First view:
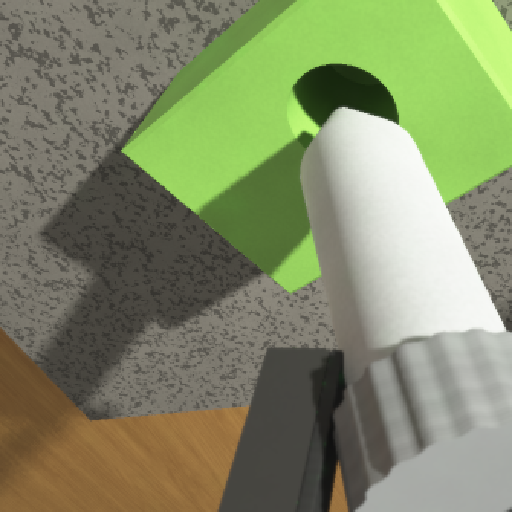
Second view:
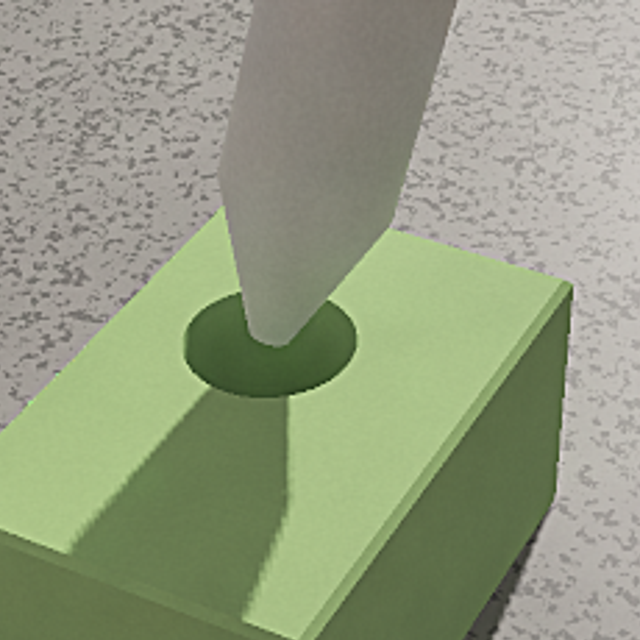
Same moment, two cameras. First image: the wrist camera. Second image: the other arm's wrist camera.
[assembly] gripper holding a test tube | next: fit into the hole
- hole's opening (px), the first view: (343, 118)
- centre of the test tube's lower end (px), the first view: (343, 120)
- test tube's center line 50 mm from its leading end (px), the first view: (392, 261)
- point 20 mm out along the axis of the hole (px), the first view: (328, 167)
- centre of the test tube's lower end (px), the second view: (269, 334)
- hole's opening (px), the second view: (269, 341)
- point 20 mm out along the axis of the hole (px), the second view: (260, 219)
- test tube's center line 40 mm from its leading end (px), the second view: (339, 62)
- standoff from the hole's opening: 1.1 mm
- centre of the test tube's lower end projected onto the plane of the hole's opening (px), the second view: (270, 340)
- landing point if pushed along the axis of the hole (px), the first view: (343, 117)
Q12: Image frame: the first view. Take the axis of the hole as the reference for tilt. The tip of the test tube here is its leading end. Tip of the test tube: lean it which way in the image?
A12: Right
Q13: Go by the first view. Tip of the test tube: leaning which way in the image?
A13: Left
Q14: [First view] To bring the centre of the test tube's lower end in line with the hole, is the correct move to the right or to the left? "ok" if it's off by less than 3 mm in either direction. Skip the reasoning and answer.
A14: ok
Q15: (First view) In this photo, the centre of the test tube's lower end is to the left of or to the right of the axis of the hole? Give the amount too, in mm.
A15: right, 0.1 mm
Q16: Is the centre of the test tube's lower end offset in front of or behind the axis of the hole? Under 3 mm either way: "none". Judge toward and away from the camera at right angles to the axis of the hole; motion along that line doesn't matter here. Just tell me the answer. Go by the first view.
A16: none
